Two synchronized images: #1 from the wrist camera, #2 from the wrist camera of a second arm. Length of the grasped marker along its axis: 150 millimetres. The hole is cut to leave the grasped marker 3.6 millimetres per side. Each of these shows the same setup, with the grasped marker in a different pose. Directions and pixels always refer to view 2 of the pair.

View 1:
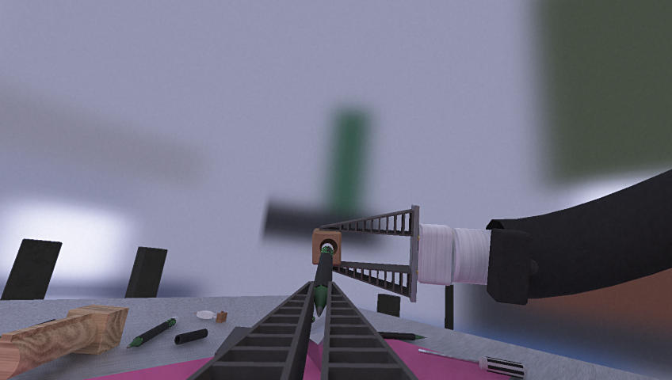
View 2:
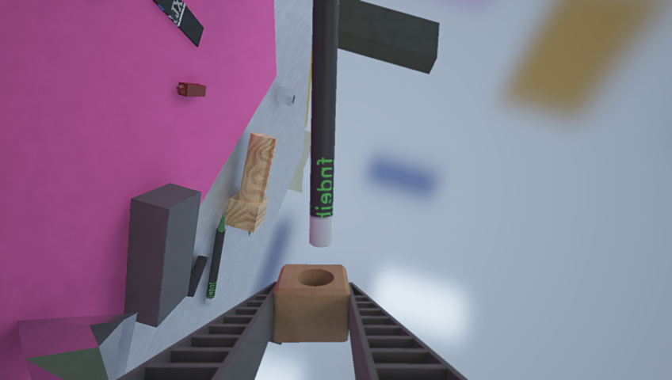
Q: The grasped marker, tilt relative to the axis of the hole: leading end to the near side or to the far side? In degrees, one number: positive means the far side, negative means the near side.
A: 0.0

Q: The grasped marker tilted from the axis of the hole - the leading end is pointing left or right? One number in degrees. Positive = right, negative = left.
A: 0.0

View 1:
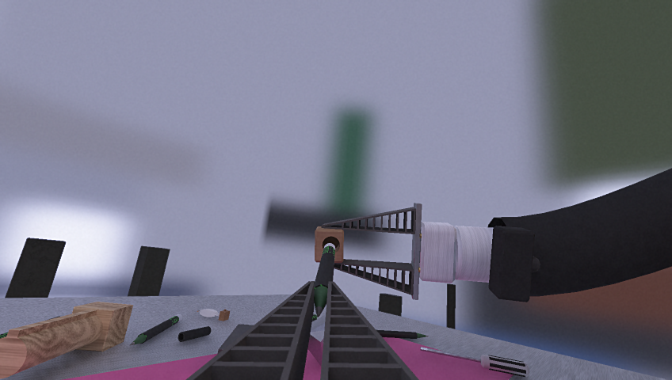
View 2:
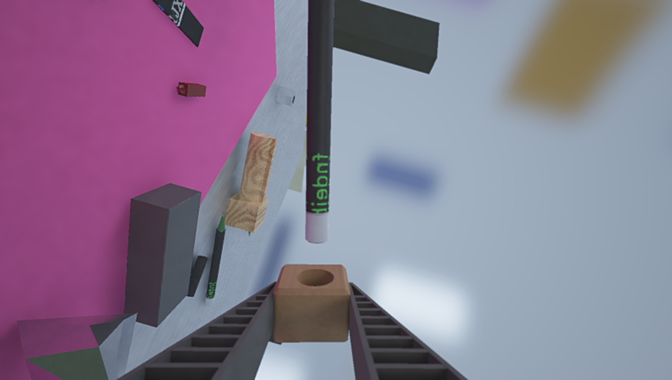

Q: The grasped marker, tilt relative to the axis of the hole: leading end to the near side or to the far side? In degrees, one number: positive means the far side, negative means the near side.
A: -0.7

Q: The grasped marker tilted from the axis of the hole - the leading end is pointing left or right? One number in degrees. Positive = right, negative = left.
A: 0.0

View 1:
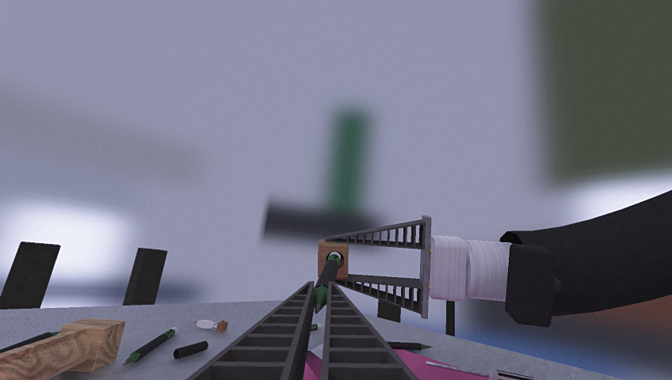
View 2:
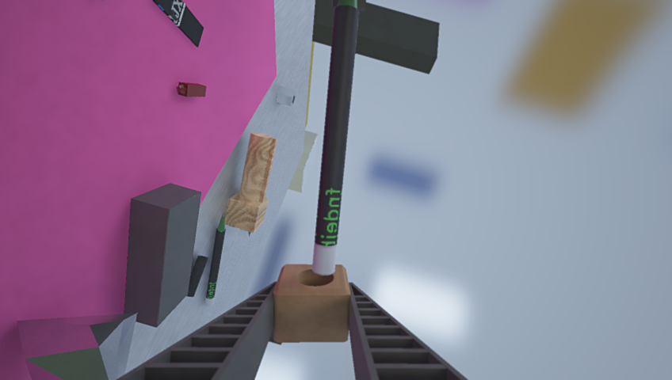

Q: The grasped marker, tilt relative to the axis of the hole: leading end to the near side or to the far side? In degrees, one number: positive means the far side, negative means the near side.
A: -3.3

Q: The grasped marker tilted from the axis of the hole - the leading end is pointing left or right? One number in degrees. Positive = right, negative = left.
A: -3.8

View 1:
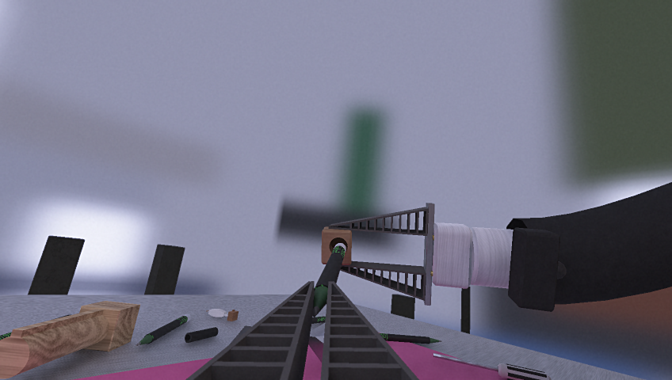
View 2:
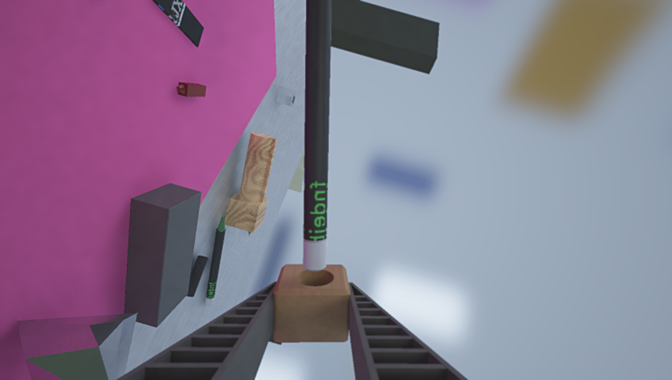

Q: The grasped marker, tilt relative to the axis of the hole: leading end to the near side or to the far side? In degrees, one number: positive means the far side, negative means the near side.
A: -2.9

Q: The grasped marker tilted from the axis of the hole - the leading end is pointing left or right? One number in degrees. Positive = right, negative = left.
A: 0.1
